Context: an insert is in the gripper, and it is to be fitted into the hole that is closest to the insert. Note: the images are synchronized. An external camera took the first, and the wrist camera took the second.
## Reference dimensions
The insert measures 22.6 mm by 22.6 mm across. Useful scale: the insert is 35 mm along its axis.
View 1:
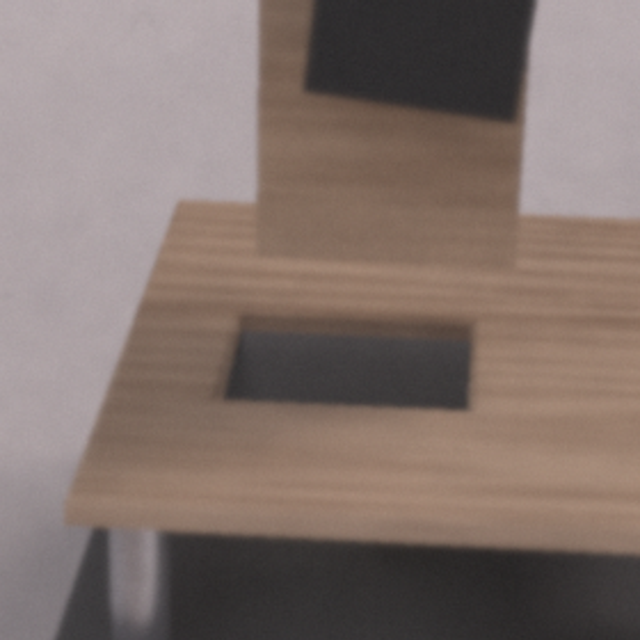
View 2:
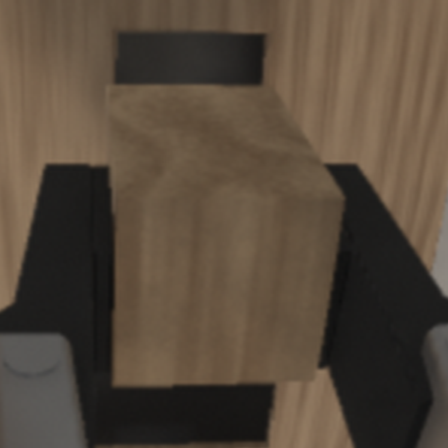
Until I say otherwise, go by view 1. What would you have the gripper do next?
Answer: Shift the insert 3 mm left and 2 mm farther from the camera. Then guide it straight in.

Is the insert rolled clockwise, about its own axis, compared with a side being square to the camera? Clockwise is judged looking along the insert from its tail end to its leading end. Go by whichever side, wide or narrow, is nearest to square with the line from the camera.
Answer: yes
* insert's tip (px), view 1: (390, 220)
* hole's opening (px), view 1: (350, 357)
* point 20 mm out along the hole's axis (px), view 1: (356, 149)
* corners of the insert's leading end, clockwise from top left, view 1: (277, 177), (514, 187), (515, 267), (255, 256)
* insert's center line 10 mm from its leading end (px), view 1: (395, 111)
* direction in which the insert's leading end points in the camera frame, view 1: [-0.02, 0.87, 0.49]
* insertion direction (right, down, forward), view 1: [-0.02, 0.87, 0.49]
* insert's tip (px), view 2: (186, 162)
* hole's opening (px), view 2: (190, 105)
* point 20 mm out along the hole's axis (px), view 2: (208, 156)
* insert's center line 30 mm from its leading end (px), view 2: (217, 272)
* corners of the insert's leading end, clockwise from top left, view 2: (106, 84), (272, 86), (259, 233), (104, 234)
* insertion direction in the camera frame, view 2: [-0.01, -0.43, 0.90]
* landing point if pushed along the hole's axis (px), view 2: (176, 126)
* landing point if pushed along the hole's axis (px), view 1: (385, 366)
